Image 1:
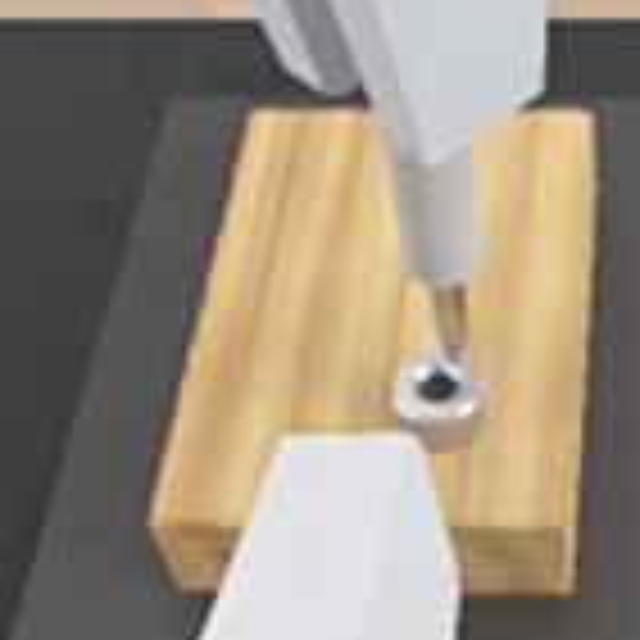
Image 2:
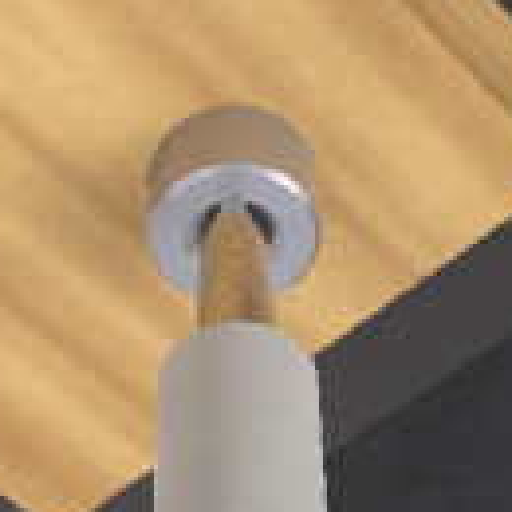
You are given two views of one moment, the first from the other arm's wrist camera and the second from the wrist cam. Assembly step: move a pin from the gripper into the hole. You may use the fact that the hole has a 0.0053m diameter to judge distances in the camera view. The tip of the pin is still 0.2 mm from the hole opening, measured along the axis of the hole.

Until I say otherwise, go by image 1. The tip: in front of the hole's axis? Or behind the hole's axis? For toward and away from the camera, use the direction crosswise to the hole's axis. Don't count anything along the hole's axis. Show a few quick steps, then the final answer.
Image 1: tip at (458, 365), hole at (436, 384)
Image 2: tip at (232, 195), hole at (234, 241)
Let g be the gap along the axis, d the offset away from image 1's camera, and s the offset to the right in image 1
s ≈ 3.1 mm
In image 1 it looks 1.8 mm out along the axis: 0.64 g + 0.77 d - 0.01 s = 1.8
In image 2 it looks -2.9 mm out along the axis: 0.61 g - 0.45 d - 0.66 s = -2.9
Solving: g = 0.2 mm, d = 2.2 mm
Answer: Behind

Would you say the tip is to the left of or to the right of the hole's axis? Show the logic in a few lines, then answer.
Tip at (458, 365), hole at (436, 384)
Gap along the axis ≈ 0.2 mm
Pushed straight in, it lands at (458, 366)
Its miss has a component of 24.7 px to the right
Scale that way ≈ 7.96 px/mm
Offset = 24.7 / 7.96 = 3.1 mm
Answer: Right

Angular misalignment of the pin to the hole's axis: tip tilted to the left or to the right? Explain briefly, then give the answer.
Tip at (458, 365)
30 mm back along its center line: (434, 191)
If it were straight, that would be at (426, 196)
The difference has a component of 8.2 px to the right
At about 8.98 px/mm, that's 8.2 / 8.98 = 0.9 mm
Its rear end leans asin(0.9 / 30) = 2° that way, so its tip points to the left
Answer: Left
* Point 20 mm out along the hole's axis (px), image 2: (238, 449)
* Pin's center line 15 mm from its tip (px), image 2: (235, 340)
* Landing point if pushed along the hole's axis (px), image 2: (232, 193)
